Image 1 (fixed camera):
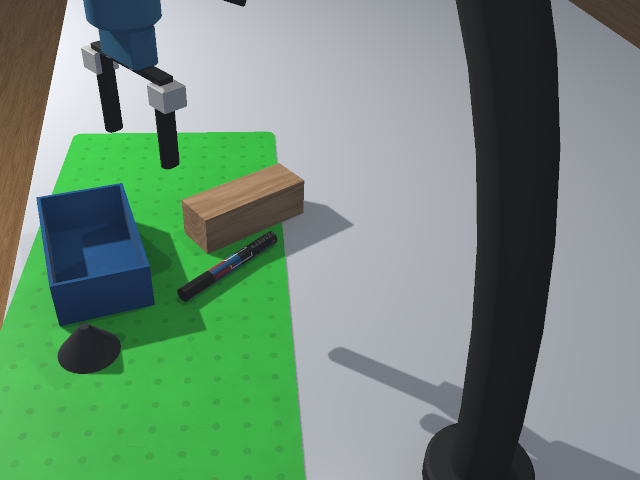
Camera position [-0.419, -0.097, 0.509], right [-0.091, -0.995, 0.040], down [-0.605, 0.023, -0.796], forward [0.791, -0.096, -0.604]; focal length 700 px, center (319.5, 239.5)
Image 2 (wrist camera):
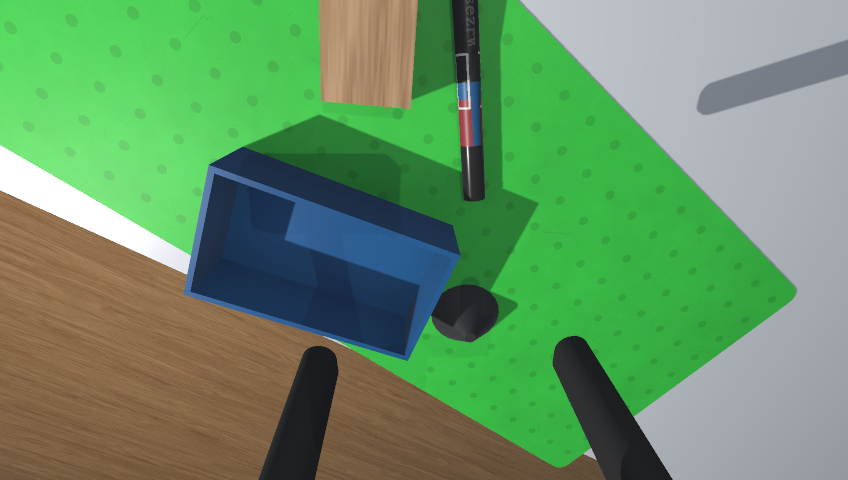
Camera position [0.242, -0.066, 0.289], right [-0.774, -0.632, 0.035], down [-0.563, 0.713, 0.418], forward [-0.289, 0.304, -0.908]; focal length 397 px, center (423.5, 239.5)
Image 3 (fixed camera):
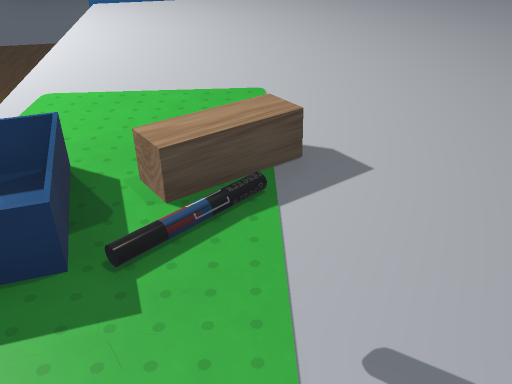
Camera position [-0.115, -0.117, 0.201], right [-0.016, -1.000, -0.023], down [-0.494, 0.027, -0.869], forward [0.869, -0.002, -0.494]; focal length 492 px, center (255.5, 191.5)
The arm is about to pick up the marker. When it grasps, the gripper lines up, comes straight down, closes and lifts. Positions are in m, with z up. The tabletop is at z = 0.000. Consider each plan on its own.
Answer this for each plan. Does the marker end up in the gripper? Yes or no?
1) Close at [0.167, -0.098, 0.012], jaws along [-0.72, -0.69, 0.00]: No
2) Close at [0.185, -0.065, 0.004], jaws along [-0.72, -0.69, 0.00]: Yes
